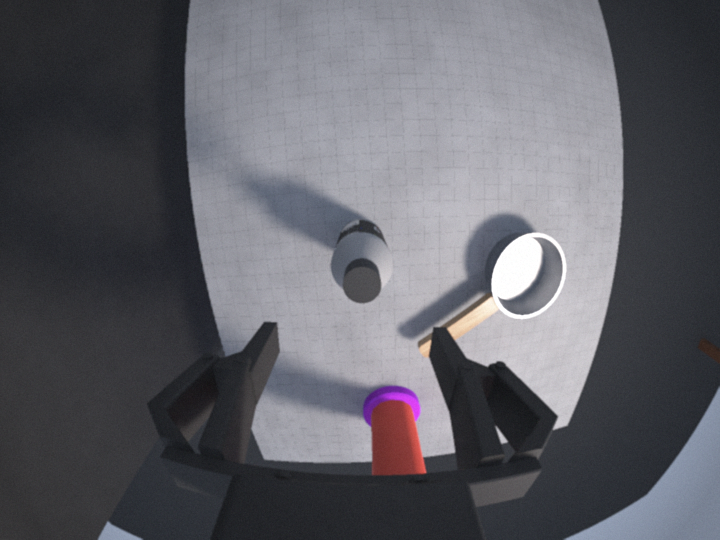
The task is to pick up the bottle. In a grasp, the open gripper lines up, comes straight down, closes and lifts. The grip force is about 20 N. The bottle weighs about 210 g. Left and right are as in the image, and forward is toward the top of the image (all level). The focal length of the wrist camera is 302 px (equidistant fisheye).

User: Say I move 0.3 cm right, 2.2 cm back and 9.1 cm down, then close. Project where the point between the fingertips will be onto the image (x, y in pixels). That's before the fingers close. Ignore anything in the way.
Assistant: (360, 307)

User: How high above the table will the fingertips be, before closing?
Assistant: 13.8 cm

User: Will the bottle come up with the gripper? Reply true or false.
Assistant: false

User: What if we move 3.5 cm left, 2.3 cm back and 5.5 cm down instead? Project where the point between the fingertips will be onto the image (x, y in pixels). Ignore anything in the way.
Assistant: (307, 328)

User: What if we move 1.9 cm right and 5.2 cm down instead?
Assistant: (384, 300)

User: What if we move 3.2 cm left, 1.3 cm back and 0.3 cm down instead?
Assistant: (296, 357)

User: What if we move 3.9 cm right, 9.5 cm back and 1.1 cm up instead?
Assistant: (414, 466)

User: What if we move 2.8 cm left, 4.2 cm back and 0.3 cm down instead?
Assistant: (308, 397)

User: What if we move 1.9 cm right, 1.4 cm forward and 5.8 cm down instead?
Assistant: (384, 278)

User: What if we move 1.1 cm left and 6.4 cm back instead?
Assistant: (337, 427)

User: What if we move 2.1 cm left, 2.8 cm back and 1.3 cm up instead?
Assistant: (314, 397)
